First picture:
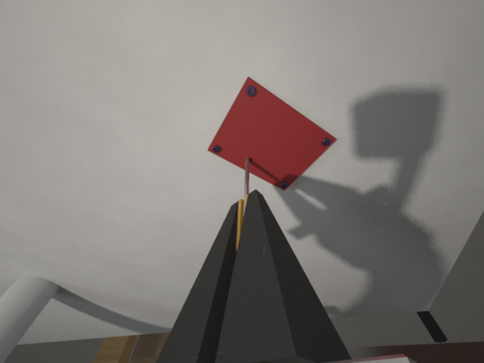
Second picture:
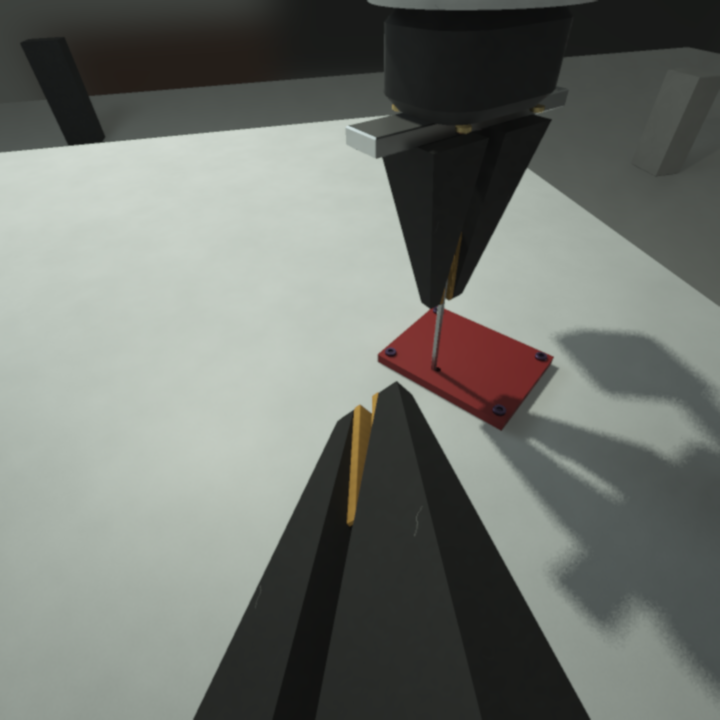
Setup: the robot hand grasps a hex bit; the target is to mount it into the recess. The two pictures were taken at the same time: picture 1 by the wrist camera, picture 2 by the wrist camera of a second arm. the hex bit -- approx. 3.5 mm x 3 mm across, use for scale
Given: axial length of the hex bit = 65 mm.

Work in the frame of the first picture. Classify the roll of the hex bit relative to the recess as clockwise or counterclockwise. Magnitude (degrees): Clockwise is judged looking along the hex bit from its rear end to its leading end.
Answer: Unclear from this view: somewhere between 4° clockwise and 49° counterclockwise. A closer look or another angle would help.
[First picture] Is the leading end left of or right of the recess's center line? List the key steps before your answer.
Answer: Leading end at [247, 159], recess at [250, 159]
Gap along the axis ≈ 0.2 mm
Pushed straight in, it lands at [247, 159]
Its miss has a component of 2.8 px left
Scale that way ≈ 1.21 px/mm
Offset = 2.8 / 1.21 = 2.3 mm
=> left
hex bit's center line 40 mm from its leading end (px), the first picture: [246, 191]
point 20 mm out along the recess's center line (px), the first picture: [250, 173]
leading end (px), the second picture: [433, 368]
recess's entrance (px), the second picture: [437, 369]
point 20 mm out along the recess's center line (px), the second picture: [441, 342]
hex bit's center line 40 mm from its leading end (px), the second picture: [440, 311]
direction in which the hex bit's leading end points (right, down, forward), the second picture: [0.04, 0.71, 0.70]
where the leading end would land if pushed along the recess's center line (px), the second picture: [433, 368]
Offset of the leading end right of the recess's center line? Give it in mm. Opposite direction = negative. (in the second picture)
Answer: -2.3
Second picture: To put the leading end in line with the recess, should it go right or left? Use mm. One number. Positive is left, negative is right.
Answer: -2.3
